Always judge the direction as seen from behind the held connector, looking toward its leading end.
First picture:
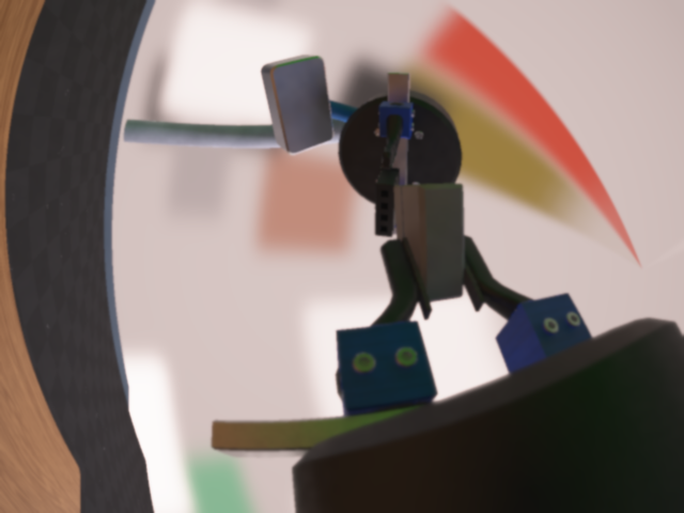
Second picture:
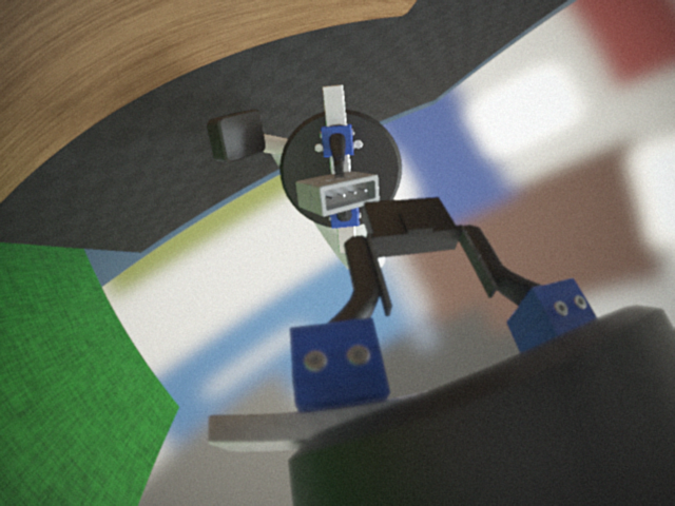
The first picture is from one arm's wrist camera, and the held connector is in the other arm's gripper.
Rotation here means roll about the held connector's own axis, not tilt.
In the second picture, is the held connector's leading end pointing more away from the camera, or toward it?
away
